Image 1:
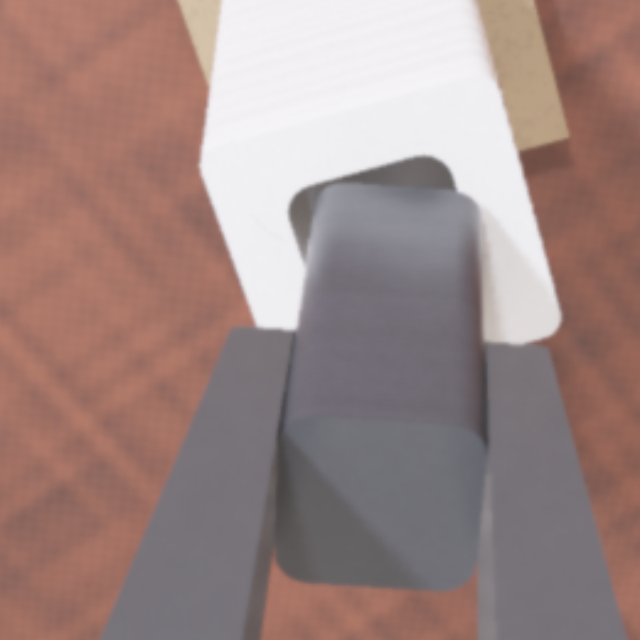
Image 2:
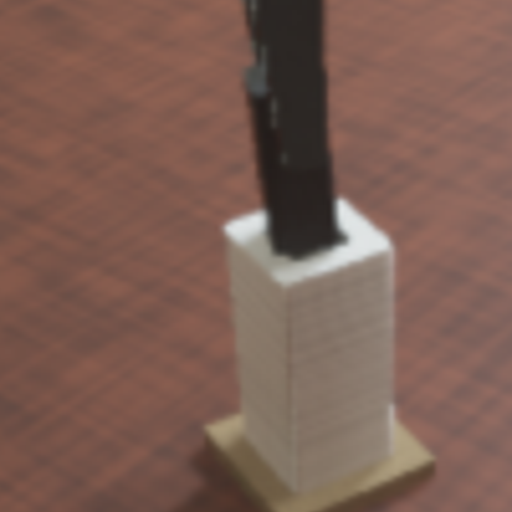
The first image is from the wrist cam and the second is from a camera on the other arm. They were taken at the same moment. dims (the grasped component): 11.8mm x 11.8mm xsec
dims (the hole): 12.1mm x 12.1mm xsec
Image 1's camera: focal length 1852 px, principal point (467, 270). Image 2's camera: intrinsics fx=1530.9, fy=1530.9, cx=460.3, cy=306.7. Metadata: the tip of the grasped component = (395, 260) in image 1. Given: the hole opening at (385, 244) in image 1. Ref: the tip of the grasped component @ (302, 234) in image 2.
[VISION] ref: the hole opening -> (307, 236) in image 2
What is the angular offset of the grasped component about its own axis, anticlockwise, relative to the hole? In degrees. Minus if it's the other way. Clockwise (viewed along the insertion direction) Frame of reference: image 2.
-19
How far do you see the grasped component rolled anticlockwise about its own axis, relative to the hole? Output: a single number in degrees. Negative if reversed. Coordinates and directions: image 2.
-19
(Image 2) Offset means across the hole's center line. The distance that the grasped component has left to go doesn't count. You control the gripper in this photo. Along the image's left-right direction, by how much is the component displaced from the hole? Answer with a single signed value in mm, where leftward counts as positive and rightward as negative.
+1 mm
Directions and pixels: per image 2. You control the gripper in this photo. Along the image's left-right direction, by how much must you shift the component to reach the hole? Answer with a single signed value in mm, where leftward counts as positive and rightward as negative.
-1 mm
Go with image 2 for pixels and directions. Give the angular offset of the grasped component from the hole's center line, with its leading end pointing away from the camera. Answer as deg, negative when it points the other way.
-4
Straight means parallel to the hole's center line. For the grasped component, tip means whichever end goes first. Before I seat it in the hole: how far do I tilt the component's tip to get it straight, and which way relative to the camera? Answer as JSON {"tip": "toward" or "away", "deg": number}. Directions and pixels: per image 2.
{"tip": "away", "deg": 4}
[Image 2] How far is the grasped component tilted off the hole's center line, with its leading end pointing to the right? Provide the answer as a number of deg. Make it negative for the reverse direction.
4
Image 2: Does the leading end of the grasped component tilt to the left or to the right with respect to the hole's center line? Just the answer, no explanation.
Right
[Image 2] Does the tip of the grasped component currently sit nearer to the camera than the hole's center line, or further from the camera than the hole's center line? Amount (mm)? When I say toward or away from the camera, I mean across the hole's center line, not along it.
1 mm nearer
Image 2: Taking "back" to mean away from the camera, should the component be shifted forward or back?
back
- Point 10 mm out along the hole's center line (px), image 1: (391, 309)
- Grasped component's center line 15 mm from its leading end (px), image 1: (387, 373)
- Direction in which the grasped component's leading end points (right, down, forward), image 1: [0.00, -0.48, 0.87]
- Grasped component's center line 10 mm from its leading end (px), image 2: (296, 182)
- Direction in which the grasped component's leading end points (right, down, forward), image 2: [0.06, 0.84, 0.54]
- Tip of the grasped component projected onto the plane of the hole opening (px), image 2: (303, 238)
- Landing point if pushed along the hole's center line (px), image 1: (394, 256)
